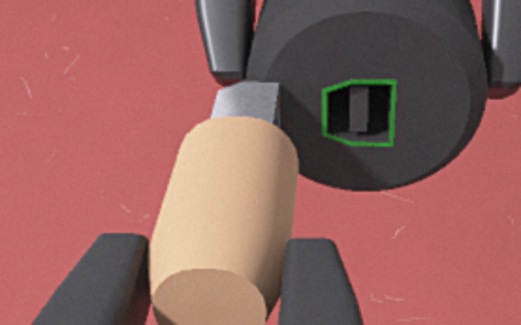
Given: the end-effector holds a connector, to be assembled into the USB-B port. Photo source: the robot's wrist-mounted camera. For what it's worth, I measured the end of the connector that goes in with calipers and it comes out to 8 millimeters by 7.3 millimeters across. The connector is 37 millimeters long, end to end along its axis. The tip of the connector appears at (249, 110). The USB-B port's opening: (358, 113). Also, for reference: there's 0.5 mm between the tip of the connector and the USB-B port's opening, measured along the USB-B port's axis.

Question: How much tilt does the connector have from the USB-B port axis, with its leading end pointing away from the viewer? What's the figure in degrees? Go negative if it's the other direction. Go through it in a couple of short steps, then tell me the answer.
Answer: If it were straight, the connector would be seen about 33° from end-on
It's seen about 29° from end-on
Its rear end leans 33 - 29 = 4° toward the viewer, so its leading end points away from the viewer
So: 4
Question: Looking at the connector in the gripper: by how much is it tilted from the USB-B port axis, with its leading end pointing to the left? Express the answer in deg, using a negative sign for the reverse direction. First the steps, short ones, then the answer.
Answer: Leading end at (249, 110)
30 mm back along its center line: (219, 261)
If it were straight, that would be at (217, 279)
The difference has a component of 1.1 px to the right
At about 10.57 px/mm, that's 1.1 / 10.57 = 0.1 mm
Its rear end leans asin(0.1 / 30) = 0° that way
So: 0
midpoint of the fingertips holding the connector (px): (219, 262)
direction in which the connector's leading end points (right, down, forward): [0.02, -0.54, 0.84]
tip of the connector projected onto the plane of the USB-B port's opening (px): (250, 108)
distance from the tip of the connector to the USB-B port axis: 13.2 mm
